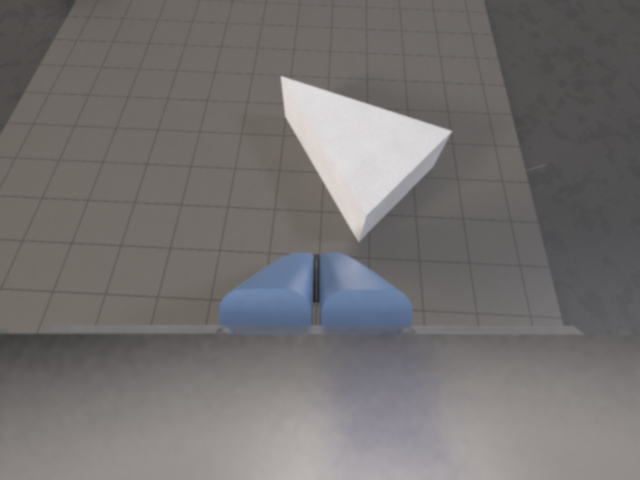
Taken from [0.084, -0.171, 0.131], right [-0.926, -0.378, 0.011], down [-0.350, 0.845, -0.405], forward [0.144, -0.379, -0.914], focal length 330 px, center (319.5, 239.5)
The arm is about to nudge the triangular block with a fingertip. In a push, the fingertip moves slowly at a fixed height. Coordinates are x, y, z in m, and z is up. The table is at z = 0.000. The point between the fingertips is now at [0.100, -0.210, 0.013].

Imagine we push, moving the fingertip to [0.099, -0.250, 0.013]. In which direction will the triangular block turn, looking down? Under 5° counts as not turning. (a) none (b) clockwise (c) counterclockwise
c

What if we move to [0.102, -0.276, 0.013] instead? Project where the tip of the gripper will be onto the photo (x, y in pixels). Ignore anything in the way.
[365, 135]

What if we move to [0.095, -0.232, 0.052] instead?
[358, 160]
